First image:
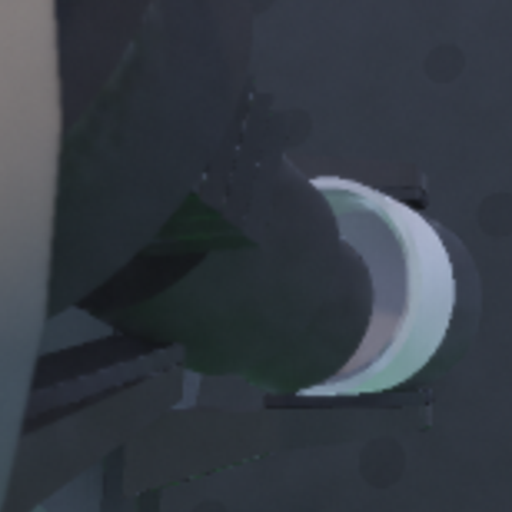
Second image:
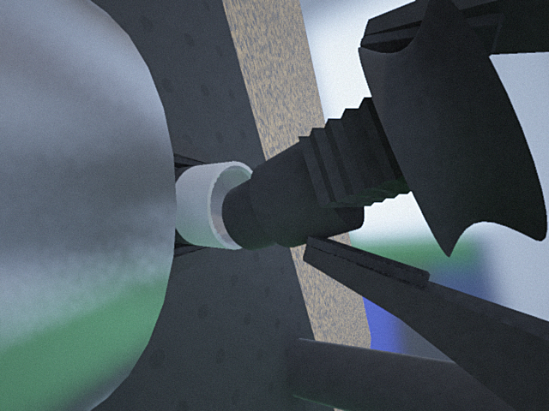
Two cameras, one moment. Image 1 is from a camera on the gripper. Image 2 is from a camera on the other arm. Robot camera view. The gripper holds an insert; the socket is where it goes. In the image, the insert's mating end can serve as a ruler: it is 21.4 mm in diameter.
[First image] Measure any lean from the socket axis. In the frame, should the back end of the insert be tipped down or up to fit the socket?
down
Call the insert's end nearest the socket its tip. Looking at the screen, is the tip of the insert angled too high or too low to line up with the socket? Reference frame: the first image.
Too low
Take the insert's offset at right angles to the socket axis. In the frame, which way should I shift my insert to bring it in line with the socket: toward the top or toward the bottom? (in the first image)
top
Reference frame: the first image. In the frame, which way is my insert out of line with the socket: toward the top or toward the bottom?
bottom
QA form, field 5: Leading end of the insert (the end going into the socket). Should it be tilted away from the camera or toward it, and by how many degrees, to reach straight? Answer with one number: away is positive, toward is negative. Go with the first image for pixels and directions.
10.7°
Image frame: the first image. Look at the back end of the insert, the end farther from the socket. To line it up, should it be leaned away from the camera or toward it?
Toward it
